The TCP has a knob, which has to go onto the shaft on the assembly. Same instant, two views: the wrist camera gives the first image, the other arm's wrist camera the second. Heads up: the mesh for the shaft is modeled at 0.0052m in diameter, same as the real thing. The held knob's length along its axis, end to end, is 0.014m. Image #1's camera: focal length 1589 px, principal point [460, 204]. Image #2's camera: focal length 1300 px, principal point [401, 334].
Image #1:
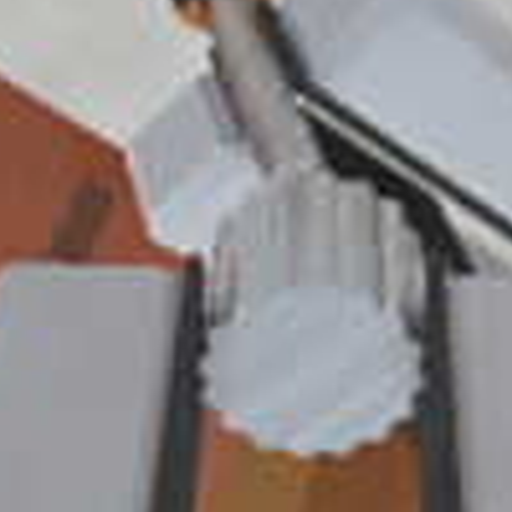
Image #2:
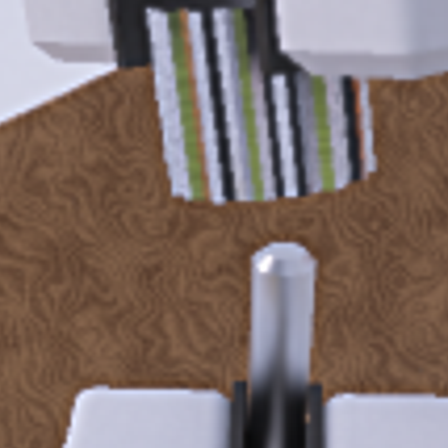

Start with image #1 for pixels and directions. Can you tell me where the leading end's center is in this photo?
[315, 257]

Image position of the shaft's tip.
[299, 191]

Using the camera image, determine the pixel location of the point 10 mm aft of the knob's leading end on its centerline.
[313, 341]

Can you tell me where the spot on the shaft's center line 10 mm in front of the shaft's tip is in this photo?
[328, 268]

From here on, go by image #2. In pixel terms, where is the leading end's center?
[273, 177]

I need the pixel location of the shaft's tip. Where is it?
[284, 251]

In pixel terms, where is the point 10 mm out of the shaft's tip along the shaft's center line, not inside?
[290, 134]

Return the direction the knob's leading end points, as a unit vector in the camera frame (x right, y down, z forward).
[0.08, 0.94, 0.33]

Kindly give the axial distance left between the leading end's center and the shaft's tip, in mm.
6.7

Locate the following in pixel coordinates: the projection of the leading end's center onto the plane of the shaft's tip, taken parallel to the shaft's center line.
[269, 255]

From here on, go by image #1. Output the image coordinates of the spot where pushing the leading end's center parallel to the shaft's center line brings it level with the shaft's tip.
[296, 206]

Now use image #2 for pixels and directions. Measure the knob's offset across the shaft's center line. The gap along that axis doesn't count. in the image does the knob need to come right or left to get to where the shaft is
right

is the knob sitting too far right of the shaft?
no

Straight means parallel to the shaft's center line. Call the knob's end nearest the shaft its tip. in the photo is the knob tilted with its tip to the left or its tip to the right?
right

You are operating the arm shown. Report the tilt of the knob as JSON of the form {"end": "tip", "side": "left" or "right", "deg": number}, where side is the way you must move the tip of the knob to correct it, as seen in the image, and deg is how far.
{"end": "tip", "side": "left", "deg": 9}

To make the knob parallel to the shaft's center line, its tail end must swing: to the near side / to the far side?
Near side

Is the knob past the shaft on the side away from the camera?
No

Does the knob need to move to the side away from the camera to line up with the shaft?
Yes
